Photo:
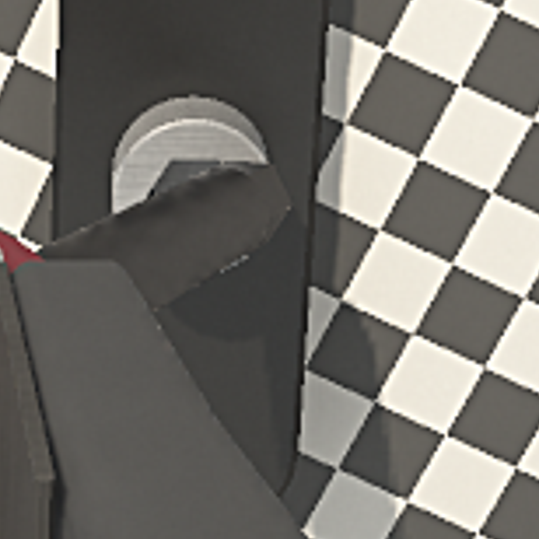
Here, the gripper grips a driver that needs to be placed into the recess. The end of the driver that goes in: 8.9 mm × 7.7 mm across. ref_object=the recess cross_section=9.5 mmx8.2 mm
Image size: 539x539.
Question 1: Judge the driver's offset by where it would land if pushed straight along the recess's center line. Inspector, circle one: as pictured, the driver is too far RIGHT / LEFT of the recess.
Right

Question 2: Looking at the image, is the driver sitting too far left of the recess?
No

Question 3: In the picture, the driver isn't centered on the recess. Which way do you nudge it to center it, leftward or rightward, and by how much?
Leftward, 5 mm

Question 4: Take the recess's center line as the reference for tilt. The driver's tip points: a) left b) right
b

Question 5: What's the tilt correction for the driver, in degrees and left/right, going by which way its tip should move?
17° left

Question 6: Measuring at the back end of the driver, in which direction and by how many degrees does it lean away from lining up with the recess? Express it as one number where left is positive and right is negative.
+17°

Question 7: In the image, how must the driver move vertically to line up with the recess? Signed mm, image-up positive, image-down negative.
-1 mm

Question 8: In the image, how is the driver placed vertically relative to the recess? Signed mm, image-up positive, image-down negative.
+1 mm

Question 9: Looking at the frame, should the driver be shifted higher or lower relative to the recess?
Lower

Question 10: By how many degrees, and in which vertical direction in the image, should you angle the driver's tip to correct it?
5° up

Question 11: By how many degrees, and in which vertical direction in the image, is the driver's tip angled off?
5° down

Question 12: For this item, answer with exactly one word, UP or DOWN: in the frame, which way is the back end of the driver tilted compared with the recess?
UP
